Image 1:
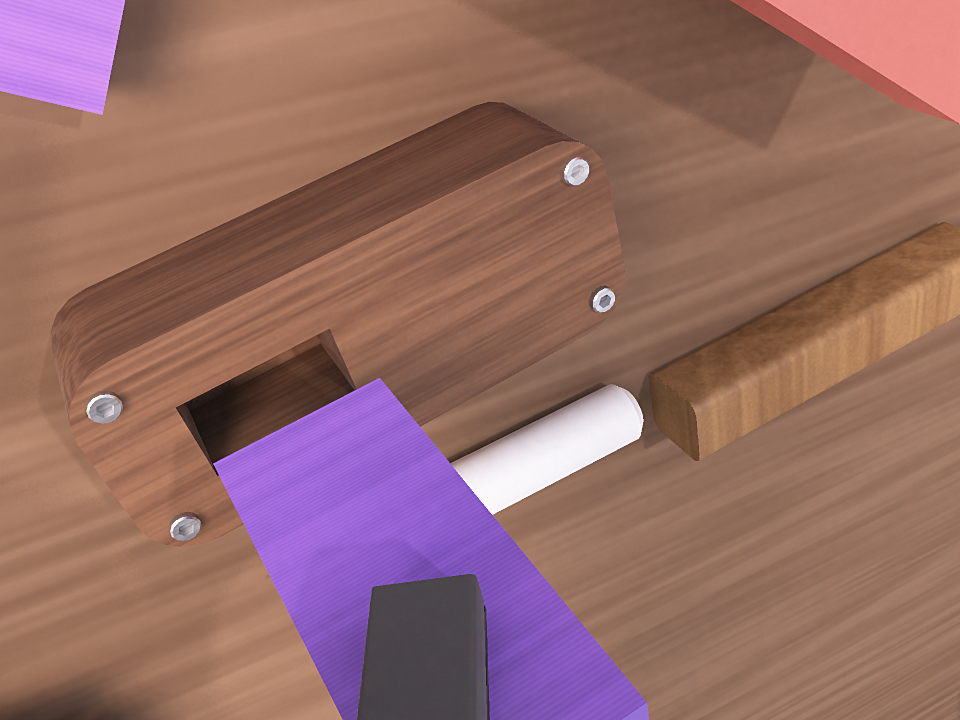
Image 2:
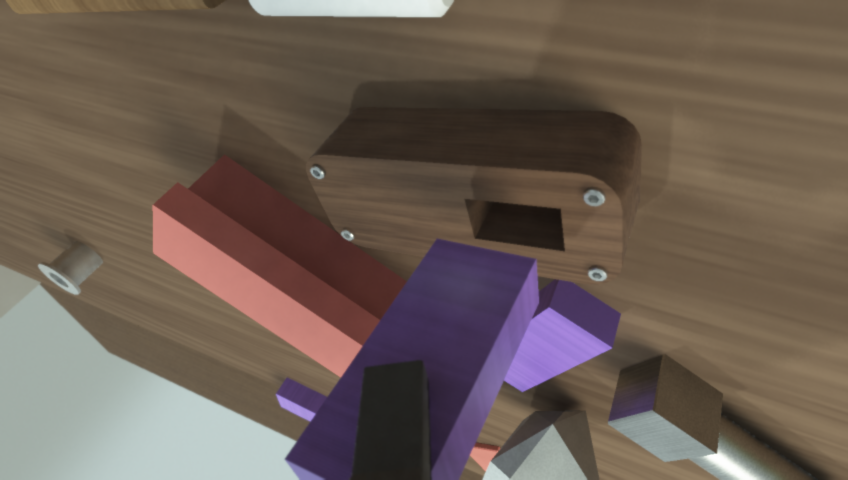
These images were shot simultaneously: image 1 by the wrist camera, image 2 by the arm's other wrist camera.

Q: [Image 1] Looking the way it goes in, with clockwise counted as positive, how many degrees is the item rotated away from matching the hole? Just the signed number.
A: +2
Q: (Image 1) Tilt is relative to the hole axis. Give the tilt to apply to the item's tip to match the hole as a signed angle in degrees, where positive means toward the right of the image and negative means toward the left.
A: +2°
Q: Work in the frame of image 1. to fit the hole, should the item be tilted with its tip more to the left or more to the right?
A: right
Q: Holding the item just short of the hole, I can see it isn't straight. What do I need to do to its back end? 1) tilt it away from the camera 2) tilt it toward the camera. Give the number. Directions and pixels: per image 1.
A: 2
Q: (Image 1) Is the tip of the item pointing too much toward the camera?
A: Yes
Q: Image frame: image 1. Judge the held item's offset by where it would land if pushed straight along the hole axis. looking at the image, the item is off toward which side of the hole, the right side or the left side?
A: the right side
